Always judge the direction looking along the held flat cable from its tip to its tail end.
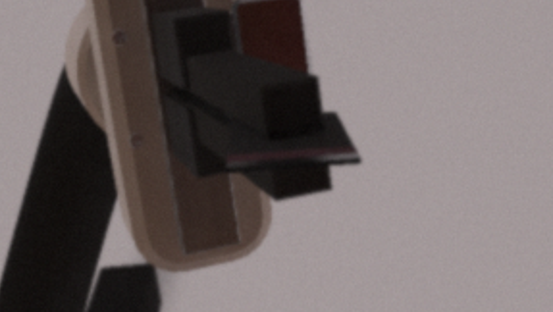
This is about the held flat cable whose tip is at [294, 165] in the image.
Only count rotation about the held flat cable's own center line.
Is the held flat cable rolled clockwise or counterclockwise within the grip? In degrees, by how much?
clockwise, 4°
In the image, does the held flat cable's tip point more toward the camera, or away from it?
toward
